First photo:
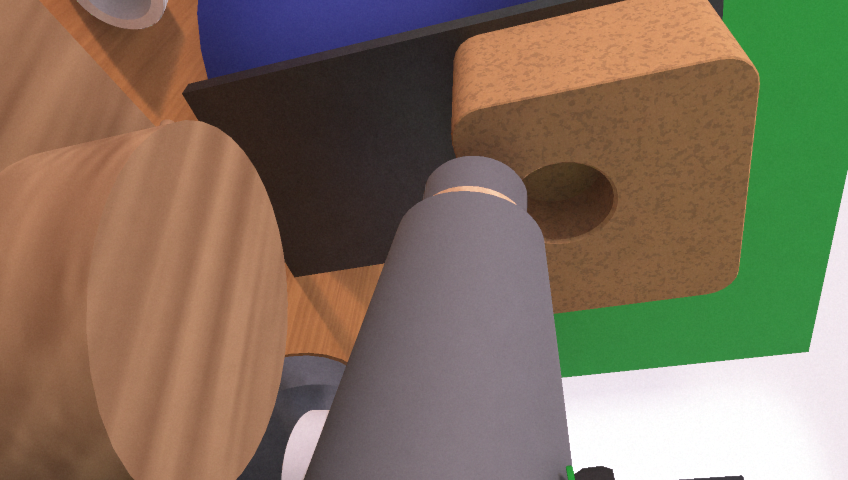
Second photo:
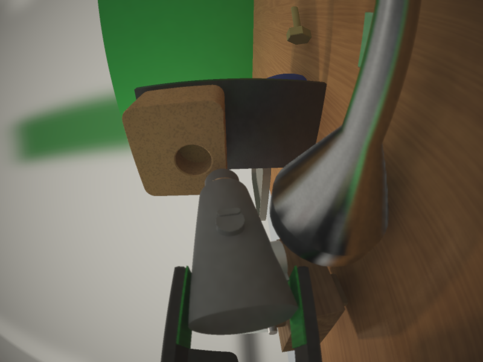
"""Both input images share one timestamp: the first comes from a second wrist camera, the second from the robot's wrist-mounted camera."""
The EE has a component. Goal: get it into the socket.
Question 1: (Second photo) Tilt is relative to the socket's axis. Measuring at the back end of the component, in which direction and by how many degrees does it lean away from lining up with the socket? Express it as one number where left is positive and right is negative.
-5°

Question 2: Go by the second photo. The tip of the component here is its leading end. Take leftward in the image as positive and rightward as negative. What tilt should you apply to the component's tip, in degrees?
-5°

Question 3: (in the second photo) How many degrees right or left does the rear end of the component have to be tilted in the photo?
5° left.

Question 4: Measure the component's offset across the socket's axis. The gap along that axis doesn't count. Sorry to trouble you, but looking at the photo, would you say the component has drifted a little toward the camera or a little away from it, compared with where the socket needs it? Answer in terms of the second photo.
away

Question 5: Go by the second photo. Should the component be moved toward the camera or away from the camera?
toward the camera

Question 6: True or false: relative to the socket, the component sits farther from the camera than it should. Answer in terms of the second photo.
True

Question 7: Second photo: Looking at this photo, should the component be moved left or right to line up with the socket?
It should be moved left.

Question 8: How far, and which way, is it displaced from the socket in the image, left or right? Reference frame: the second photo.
18.8 mm right

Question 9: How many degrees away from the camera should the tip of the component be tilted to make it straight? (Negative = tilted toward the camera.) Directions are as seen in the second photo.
-3°
